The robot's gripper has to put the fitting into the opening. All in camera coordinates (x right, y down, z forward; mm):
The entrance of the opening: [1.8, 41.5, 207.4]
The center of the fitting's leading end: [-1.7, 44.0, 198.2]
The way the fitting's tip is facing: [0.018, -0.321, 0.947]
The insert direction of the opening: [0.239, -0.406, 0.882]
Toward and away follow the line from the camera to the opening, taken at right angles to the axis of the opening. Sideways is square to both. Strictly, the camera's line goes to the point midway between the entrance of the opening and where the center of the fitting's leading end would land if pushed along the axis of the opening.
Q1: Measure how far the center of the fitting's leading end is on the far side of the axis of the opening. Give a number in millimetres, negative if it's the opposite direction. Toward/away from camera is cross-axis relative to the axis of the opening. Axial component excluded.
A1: -1.2
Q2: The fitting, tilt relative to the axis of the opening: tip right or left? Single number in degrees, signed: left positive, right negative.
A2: 10.2
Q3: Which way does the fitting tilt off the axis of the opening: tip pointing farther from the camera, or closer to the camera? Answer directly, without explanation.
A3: farther
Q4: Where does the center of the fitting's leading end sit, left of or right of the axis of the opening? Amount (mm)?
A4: left, 1.5 mm
